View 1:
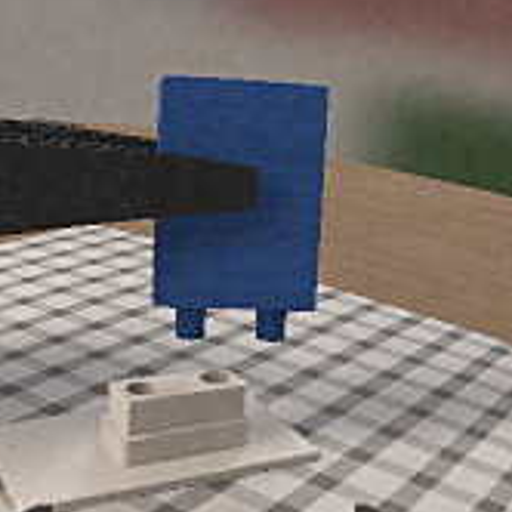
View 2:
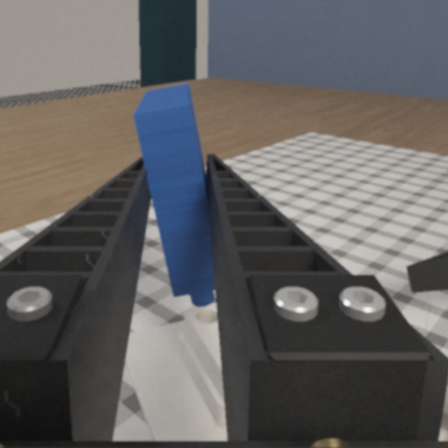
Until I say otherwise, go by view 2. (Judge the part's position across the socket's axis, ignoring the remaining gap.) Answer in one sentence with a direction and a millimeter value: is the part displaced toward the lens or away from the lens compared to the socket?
It is displaced 14 mm away from the lens.

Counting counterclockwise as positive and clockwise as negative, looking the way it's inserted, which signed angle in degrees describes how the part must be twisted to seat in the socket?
20.9°

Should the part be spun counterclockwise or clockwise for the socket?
Counterclockwise

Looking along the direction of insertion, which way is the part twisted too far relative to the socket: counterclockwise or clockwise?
clockwise

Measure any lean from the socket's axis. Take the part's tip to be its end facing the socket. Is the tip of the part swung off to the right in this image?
Yes.

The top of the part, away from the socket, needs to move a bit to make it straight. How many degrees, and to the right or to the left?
10.6° to the right

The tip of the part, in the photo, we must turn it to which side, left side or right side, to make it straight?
left

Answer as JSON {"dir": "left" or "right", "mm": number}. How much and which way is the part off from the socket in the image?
{"dir": "left", "mm": 7}
